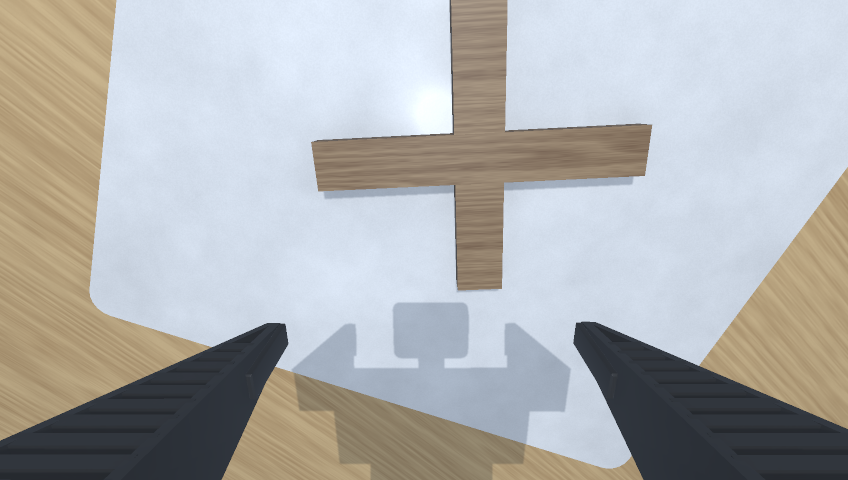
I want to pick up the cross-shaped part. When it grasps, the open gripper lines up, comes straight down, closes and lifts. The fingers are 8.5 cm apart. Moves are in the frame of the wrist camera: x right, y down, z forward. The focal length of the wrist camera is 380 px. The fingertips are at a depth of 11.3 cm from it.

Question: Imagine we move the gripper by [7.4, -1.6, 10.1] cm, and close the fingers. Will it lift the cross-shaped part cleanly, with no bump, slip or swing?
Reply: No

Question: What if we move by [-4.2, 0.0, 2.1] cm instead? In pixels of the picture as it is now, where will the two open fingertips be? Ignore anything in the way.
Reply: [189, 319] and [430, 318]

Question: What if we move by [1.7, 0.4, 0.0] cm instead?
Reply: [345, 346] and [632, 345]

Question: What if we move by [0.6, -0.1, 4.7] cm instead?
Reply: [341, 304] and [543, 303]

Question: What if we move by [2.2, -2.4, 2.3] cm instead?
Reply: [372, 249] and [610, 248]

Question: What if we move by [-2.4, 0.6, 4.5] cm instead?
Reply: [268, 320] and [472, 319]

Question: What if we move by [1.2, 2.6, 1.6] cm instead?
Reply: [340, 398] and [591, 398]

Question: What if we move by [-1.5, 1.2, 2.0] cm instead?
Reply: [264, 352] and [507, 351]

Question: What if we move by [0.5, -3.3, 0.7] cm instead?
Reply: [312, 222] and [582, 220]
